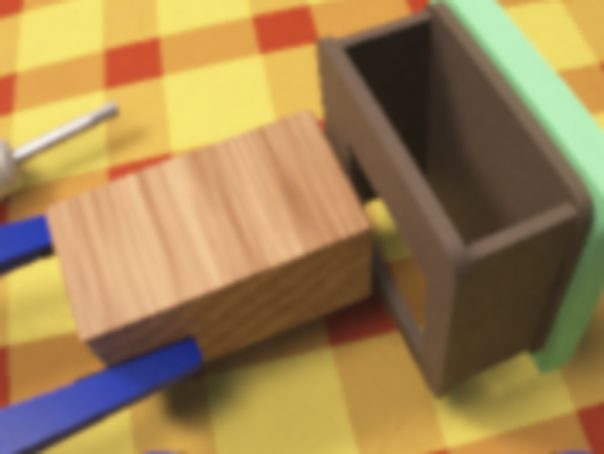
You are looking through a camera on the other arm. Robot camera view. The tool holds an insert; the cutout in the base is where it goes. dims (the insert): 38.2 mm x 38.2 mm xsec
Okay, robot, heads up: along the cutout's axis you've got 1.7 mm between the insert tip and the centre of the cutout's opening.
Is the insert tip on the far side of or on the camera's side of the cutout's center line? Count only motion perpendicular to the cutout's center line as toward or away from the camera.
Far side

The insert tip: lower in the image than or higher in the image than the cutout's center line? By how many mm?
Higher, 16.1 mm

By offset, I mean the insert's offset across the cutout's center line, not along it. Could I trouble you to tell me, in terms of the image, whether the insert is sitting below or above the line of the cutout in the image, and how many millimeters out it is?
Above, 16.1 mm

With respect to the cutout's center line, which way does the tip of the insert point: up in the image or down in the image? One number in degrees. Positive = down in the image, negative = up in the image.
0

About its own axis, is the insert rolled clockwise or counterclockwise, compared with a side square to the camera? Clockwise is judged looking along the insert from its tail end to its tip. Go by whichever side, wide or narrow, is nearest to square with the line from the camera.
Counterclockwise

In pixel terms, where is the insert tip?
(343, 203)

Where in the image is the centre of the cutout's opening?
(386, 255)

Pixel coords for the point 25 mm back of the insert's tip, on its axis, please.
(255, 238)

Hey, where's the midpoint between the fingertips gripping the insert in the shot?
(171, 273)

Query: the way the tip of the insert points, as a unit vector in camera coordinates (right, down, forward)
[0.91, -0.35, 0.22]

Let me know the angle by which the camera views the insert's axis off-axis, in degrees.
80 degrees

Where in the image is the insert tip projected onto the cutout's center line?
(380, 257)

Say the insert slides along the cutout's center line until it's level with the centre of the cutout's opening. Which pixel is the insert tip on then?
(349, 201)

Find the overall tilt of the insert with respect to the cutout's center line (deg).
0 degrees
